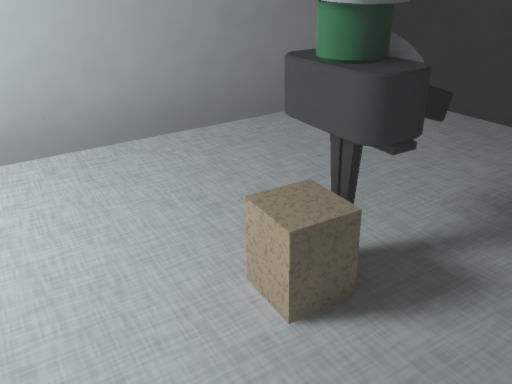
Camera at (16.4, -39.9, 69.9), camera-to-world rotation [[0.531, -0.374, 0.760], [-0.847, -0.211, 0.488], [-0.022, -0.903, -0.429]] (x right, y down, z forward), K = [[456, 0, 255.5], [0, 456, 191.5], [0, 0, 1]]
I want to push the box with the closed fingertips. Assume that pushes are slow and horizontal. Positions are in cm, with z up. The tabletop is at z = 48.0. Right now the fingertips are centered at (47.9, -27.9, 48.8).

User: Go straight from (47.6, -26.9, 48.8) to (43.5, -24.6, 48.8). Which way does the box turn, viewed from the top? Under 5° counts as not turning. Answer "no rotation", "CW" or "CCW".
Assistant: CCW
